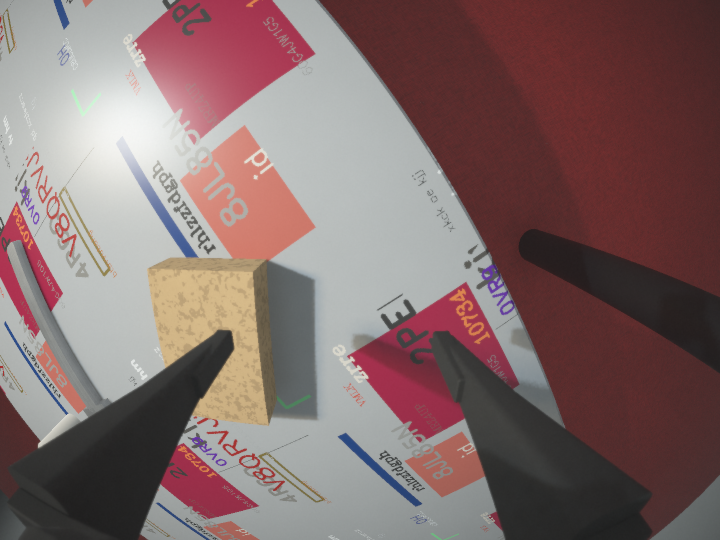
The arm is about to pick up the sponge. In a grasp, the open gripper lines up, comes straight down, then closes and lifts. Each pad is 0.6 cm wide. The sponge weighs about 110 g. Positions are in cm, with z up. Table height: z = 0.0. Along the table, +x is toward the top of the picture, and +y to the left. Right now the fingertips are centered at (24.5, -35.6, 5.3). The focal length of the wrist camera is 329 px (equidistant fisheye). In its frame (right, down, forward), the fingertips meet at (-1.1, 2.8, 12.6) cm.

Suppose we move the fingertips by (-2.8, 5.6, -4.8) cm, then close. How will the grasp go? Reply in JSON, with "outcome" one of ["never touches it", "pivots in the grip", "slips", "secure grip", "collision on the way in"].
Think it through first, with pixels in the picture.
Open fingertips: (182, 340) and (309, 347)
Their height above the table: 0.6 cm
Way in: a finger hits the sponge at (167, 362).
Answer: {"outcome": "collision on the way in"}
